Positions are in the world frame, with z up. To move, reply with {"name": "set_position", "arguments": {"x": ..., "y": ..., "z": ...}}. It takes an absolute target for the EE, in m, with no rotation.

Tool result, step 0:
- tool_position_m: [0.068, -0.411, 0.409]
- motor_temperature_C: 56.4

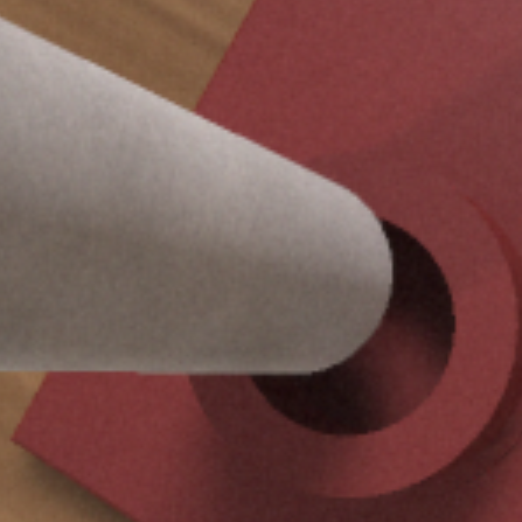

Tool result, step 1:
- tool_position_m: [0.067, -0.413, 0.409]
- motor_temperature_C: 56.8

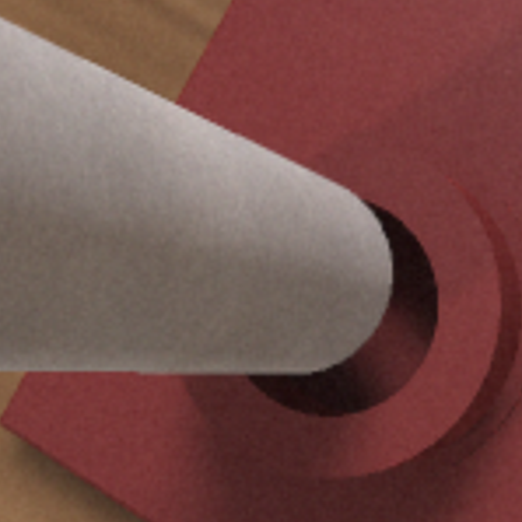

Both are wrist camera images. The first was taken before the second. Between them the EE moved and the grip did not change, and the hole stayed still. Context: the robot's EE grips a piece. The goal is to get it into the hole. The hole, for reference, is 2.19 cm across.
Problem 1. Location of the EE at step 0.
[0.068, -0.411, 0.409]
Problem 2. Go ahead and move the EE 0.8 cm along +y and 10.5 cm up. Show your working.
Now at [0.067, -0.413, 0.409]
Move by [0.000, 0.008, 0.105]
x: 0.067 + 0.000 = 0.067
y: -0.413 + 0.008 = -0.405
z: 0.409 + 0.105 = 0.514
Answer: {"name": "set_position", "arguments": {"x": 0.067, "y": -0.405, "z": 0.514}}
